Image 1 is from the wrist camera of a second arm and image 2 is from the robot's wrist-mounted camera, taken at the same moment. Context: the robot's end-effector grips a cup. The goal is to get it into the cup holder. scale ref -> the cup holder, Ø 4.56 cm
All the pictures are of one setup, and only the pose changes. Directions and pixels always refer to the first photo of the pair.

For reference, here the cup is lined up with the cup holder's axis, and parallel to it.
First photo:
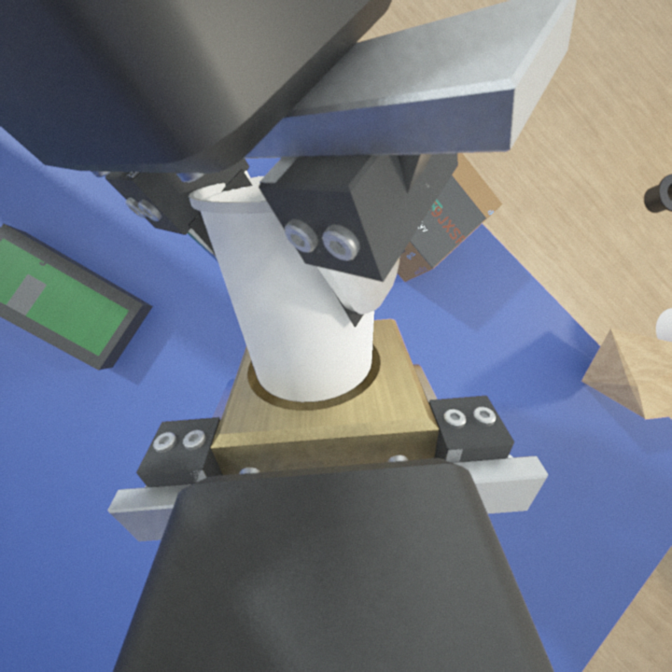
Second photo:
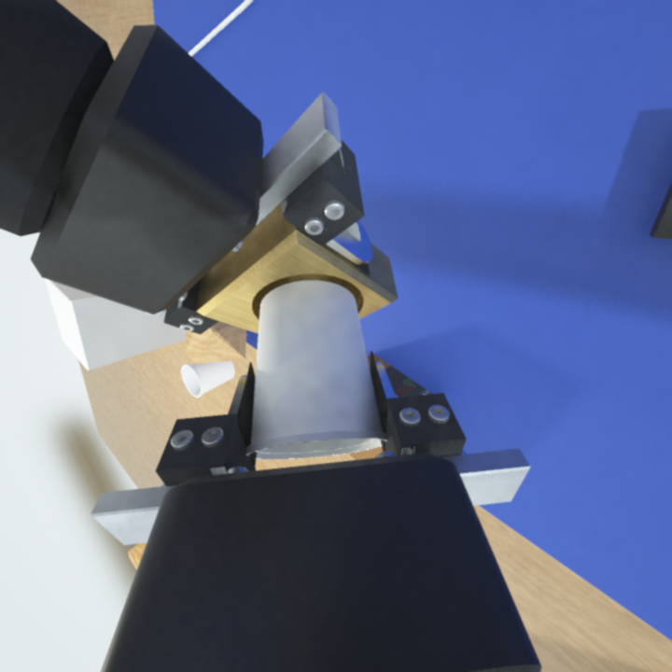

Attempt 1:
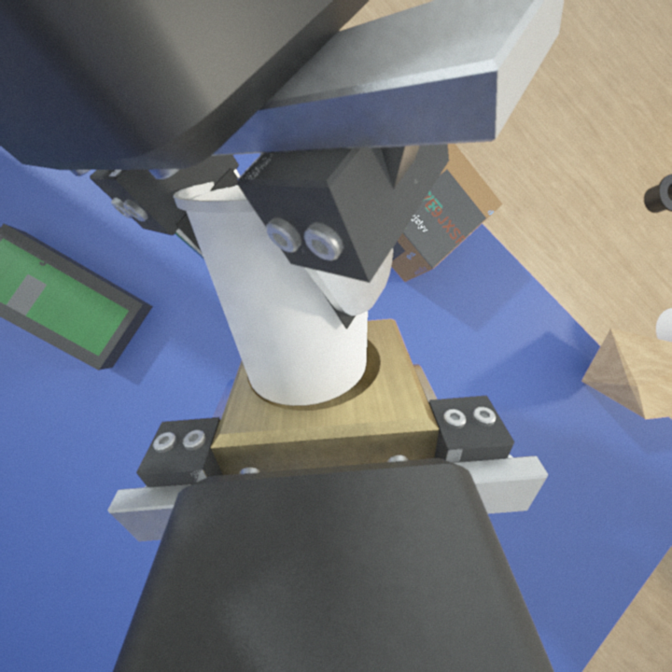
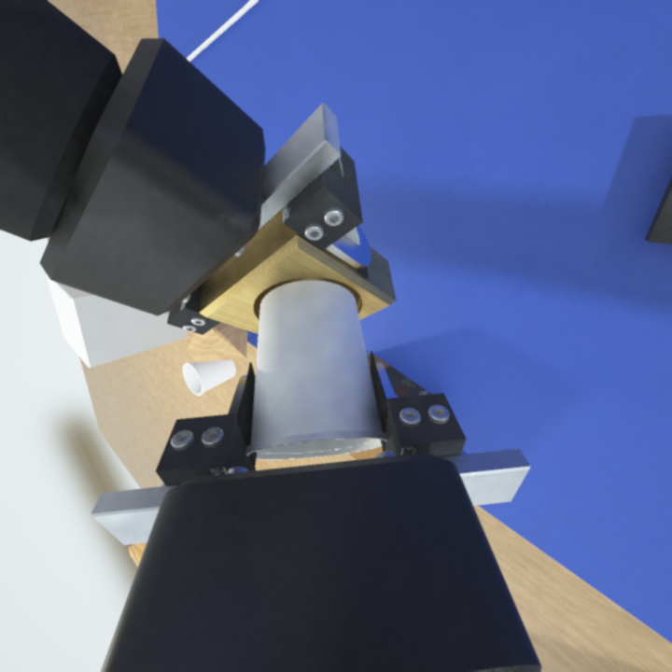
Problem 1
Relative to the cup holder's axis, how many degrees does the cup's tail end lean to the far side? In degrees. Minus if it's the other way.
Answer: 0

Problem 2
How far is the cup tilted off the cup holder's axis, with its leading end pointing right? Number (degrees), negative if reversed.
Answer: 0

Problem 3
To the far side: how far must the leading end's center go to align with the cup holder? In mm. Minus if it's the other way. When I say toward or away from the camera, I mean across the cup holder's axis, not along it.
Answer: 1.8
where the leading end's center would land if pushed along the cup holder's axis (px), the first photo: [307, 365]
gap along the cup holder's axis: 1.2 mm

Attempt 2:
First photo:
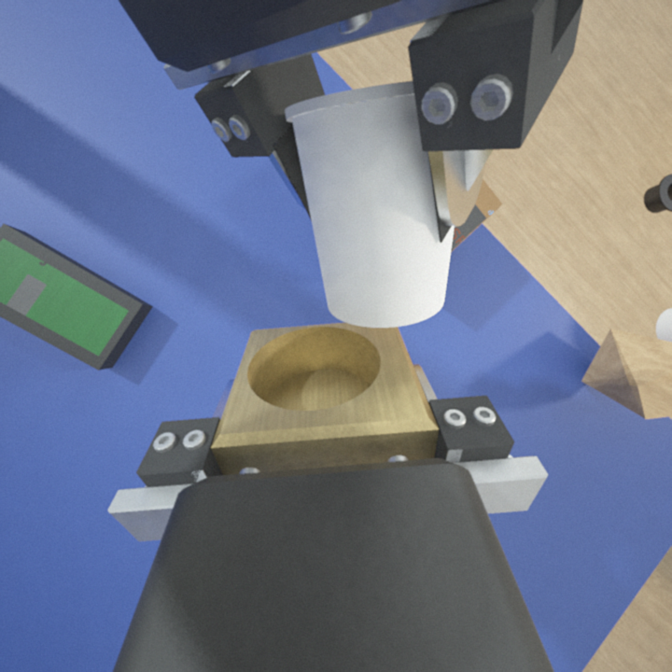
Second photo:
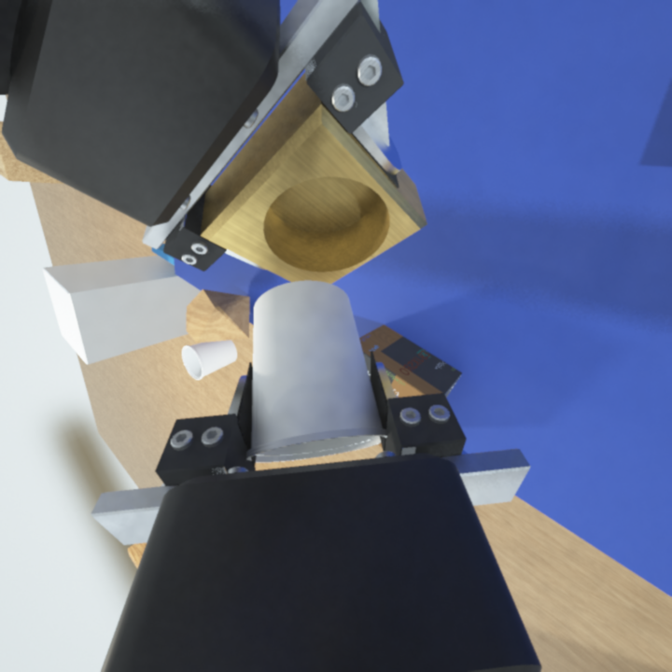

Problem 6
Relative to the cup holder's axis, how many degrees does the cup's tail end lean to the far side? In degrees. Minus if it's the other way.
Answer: 2

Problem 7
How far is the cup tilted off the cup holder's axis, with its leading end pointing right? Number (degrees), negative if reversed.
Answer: 2

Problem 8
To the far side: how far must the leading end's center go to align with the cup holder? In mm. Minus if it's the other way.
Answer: -11.7
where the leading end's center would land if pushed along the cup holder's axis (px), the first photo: [383, 338]
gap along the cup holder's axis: 16.3 mm

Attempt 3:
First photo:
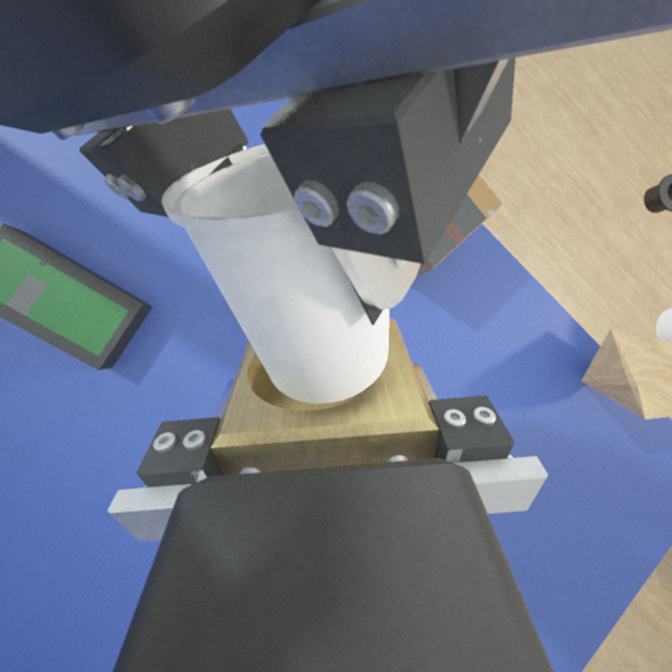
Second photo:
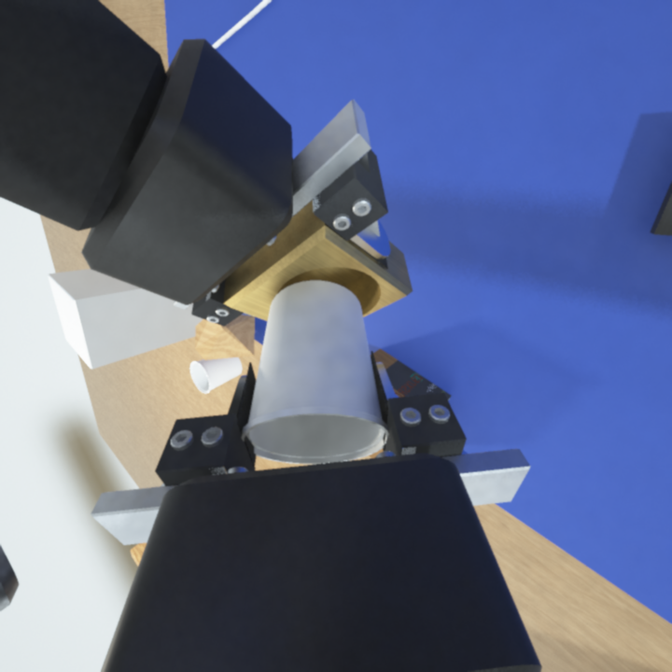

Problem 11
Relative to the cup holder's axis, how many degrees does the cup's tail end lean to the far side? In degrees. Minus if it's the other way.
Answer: -10

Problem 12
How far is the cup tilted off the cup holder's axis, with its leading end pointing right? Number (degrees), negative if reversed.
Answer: 6

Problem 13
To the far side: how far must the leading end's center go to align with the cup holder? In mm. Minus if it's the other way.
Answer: 4.1
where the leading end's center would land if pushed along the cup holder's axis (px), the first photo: [328, 367]
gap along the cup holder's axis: 6.2 mm

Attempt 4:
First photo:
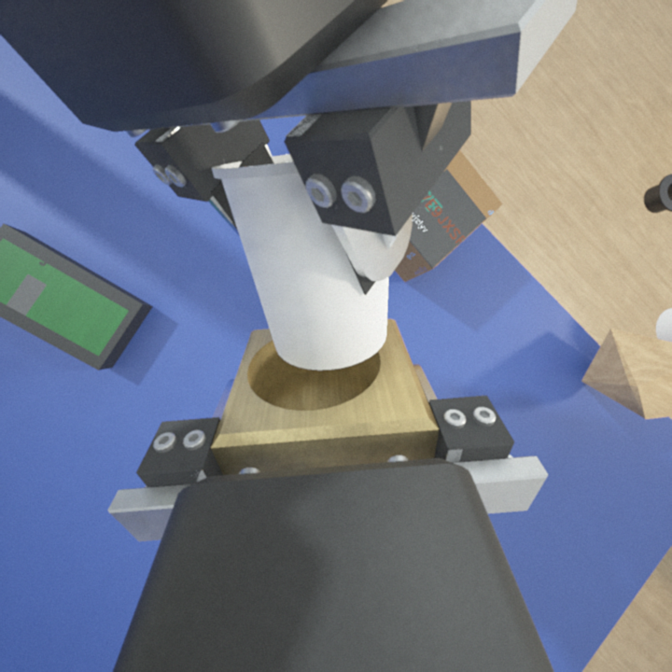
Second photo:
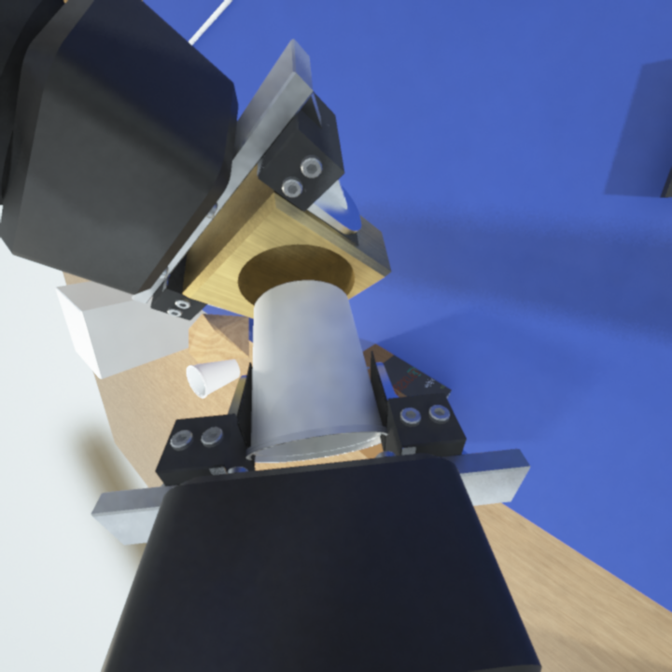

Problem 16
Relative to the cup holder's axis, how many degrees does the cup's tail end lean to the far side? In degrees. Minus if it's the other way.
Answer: 1

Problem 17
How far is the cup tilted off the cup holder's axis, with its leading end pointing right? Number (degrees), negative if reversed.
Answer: 2

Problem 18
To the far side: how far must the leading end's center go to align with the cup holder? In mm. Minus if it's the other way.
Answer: -6.8
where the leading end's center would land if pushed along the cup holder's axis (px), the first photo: [331, 347]
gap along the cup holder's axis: 5.7 mm

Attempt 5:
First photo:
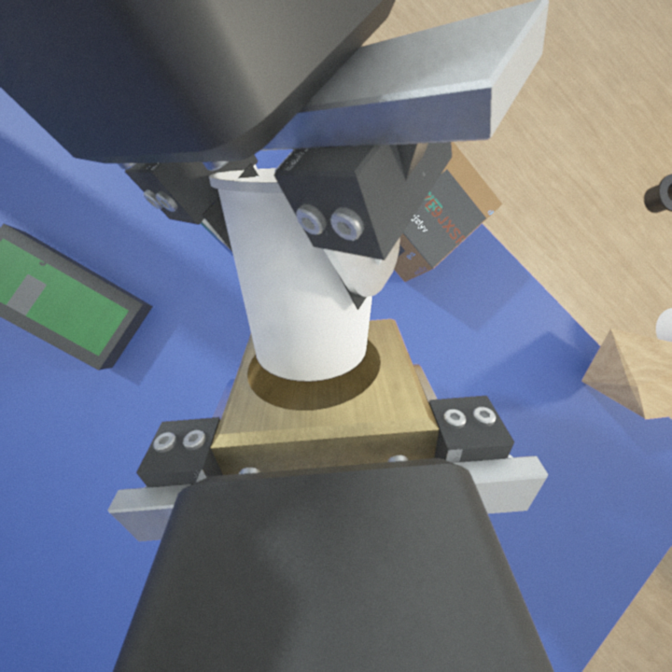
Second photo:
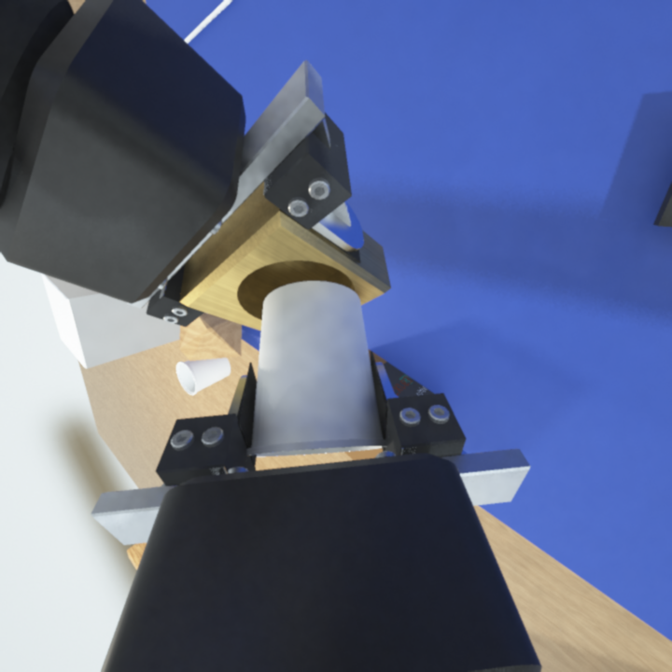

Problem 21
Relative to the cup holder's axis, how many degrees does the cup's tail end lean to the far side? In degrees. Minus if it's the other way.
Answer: 1

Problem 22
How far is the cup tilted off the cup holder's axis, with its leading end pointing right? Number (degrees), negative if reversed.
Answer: -4

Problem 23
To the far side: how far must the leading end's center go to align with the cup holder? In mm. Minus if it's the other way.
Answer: -7.3
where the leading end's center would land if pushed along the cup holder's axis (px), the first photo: [311, 349]
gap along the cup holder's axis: 1.6 mm
